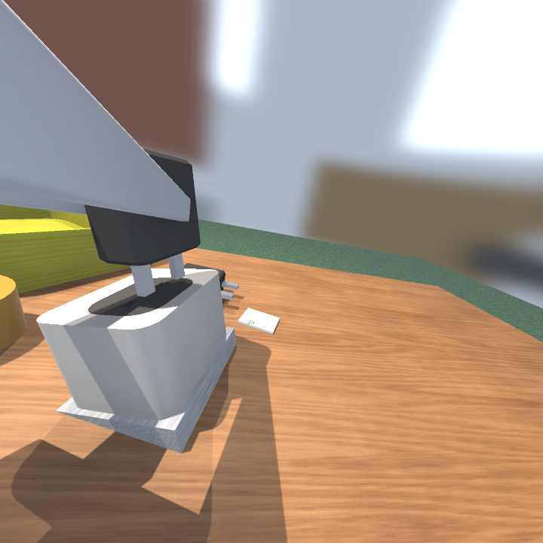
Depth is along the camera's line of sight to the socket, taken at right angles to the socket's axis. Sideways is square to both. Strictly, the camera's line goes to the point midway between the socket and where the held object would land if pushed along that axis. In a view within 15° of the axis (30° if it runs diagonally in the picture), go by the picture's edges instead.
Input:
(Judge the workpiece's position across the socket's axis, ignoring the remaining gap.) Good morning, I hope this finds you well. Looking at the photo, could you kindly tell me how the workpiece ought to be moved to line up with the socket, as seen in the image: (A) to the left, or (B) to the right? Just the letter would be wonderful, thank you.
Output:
A
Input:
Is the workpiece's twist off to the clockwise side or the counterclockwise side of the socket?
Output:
clockwise
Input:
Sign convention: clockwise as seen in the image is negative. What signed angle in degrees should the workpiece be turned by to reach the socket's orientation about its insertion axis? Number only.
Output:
5
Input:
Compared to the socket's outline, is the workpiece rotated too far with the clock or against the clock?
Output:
with
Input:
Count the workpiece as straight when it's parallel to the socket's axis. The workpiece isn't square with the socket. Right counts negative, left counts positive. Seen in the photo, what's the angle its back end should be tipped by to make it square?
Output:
2°
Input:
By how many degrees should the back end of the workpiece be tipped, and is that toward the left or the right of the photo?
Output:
2°, toward the left.
